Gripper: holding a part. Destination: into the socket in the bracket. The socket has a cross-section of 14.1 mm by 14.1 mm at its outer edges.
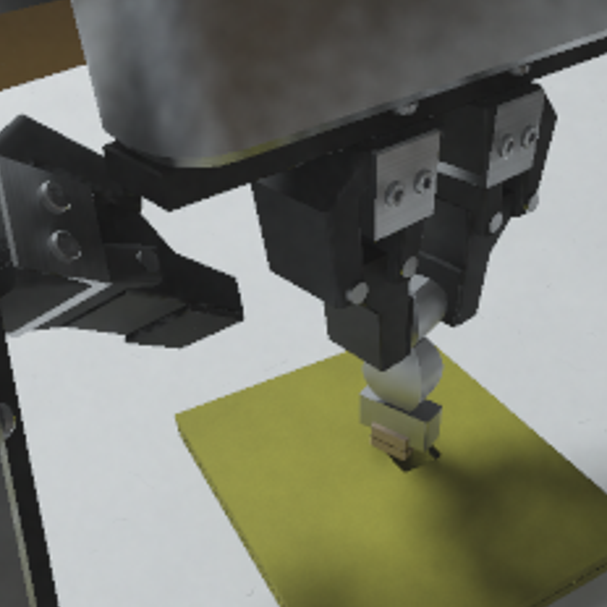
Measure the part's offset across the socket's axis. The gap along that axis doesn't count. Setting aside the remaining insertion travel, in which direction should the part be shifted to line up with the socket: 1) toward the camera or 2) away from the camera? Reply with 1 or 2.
1

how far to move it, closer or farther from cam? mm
closer, 2.0 mm

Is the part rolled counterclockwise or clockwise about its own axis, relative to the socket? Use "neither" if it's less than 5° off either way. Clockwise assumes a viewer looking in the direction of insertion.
Counterclockwise

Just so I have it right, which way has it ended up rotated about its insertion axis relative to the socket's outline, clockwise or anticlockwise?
Anticlockwise

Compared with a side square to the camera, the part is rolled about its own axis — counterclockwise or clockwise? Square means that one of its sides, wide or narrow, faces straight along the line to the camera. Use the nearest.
Clockwise

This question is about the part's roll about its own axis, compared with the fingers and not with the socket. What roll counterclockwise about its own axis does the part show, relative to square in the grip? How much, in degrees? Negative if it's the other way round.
11
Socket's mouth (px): [410, 450]
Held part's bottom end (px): [397, 442]
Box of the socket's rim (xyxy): [378, 428, 443, 473]
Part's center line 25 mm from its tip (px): [402, 377]
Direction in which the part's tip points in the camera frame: [0.01, 0.72, 0.70]
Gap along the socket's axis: 0.0012 m
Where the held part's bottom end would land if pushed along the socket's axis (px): [397, 444]
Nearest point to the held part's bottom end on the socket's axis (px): [410, 447]
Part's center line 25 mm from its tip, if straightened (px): [400, 378]
